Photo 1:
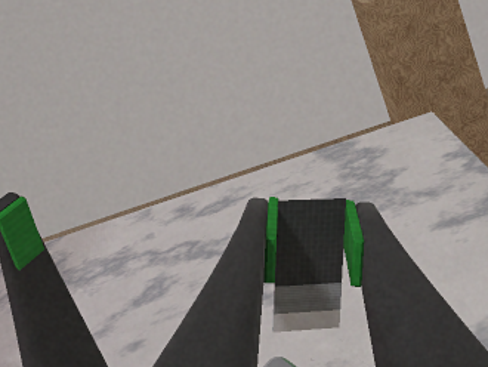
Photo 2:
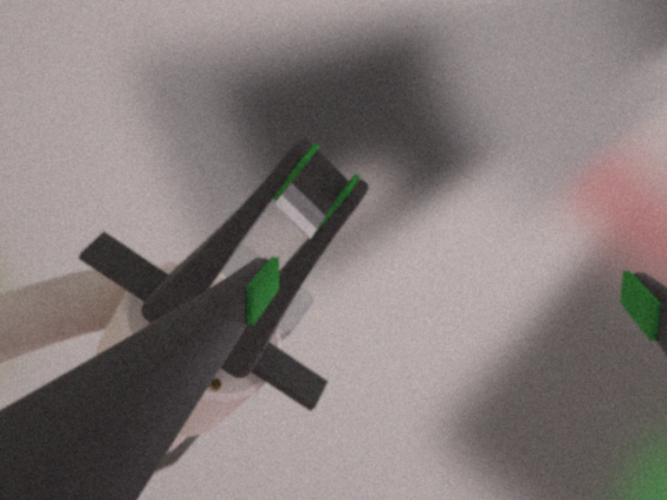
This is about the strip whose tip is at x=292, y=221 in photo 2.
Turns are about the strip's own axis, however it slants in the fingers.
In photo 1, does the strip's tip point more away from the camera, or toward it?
Away
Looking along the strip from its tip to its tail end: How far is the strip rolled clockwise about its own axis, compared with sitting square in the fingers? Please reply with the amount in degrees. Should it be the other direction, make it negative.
13
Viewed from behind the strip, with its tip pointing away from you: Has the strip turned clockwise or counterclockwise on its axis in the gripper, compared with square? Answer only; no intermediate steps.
Counterclockwise
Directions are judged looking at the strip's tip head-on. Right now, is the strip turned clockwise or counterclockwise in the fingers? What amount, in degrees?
13 degrees clockwise
